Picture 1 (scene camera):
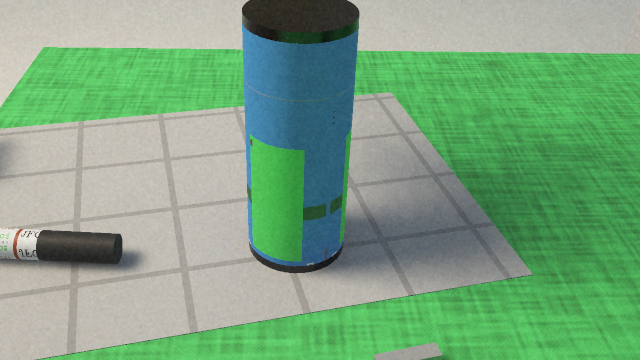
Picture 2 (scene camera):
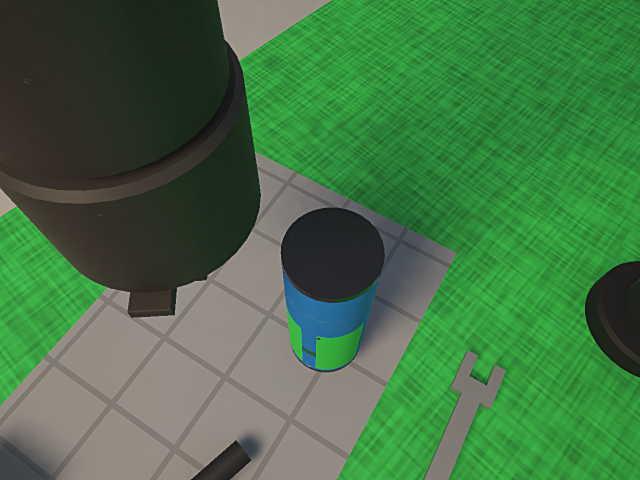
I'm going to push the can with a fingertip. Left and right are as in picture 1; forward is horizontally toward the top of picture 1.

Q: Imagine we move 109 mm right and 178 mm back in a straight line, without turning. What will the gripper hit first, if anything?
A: The can
